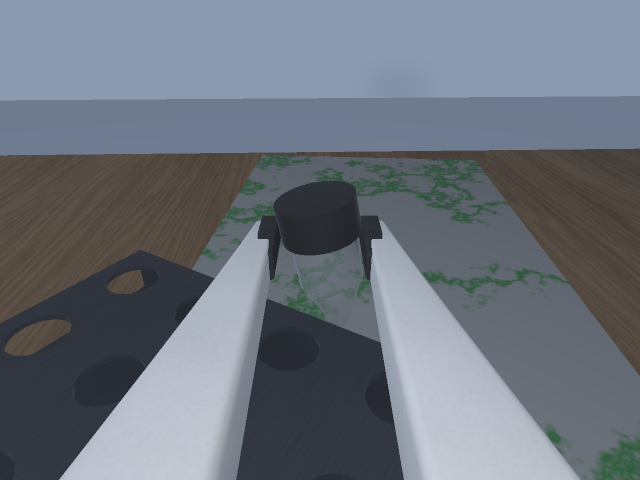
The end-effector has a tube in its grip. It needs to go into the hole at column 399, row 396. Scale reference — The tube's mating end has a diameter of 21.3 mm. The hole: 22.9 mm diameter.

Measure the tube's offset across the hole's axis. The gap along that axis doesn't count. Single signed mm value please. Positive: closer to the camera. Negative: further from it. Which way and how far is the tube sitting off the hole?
-19.4
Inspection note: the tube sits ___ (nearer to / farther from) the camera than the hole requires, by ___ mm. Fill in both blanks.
Farther from, 19.4 mm
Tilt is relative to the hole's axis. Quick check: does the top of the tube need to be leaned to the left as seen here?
No.
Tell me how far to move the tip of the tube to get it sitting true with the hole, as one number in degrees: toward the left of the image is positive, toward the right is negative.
11°
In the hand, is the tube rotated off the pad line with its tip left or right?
Right
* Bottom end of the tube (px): (340, 320)
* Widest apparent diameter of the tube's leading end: 15 px
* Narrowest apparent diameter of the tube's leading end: 10 px
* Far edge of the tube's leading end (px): (341, 316)
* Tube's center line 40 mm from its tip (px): (319, 222)
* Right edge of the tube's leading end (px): (348, 320)
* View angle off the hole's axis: 42°
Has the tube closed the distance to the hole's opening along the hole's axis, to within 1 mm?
No
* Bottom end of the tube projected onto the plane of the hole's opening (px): (340, 347)
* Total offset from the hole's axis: 29.2 mm
